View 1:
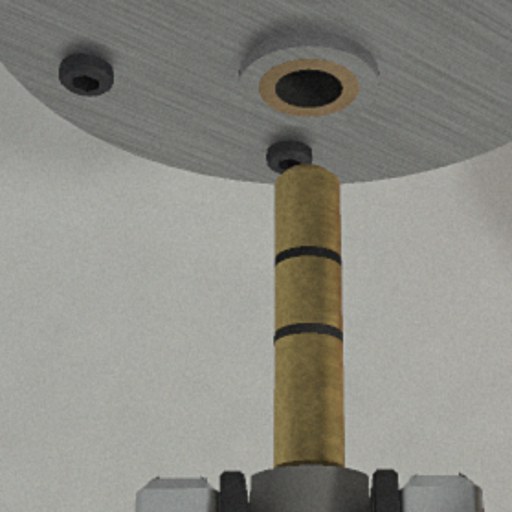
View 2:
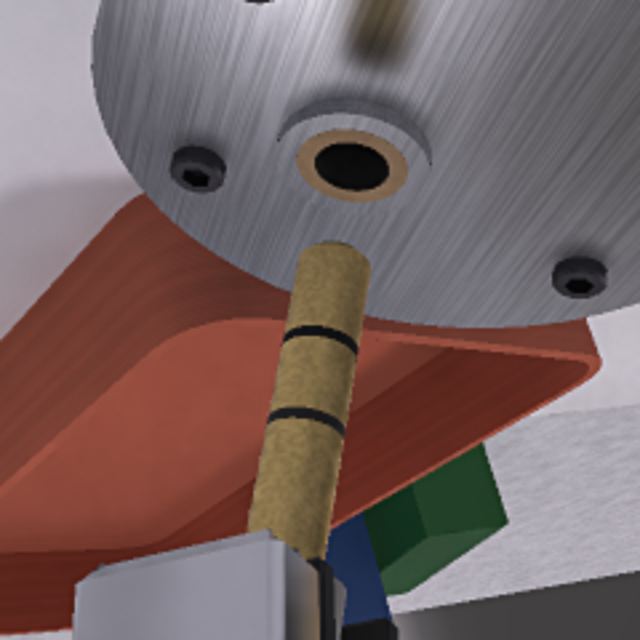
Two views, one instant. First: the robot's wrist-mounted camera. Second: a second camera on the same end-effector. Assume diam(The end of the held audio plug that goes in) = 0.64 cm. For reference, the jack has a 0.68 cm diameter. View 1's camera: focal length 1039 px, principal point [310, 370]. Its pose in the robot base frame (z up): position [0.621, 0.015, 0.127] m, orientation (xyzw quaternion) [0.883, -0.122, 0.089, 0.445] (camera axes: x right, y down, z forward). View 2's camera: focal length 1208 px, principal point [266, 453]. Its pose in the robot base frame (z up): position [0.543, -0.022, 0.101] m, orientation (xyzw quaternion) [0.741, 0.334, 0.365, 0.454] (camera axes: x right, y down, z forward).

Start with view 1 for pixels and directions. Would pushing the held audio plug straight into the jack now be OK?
Yes. It's lined up and straight, so slide it straight in.
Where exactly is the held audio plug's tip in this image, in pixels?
[307, 175]
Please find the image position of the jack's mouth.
[308, 88]
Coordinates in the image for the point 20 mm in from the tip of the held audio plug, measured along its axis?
[308, 371]
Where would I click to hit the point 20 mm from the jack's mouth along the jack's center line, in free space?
[310, 272]
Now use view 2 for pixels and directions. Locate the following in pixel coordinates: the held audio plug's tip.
[336, 256]
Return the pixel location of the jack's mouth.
[351, 167]
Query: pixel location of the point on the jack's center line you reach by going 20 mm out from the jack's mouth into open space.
[318, 359]
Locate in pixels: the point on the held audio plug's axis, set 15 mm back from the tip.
[309, 409]
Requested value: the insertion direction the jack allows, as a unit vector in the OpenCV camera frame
[0.17, -0.90, 0.41]
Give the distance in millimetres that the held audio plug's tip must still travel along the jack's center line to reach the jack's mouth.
9.8 mm
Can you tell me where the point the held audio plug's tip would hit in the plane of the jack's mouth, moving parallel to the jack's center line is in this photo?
[352, 165]
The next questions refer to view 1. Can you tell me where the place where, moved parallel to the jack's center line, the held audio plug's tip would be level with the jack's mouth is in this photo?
[306, 88]
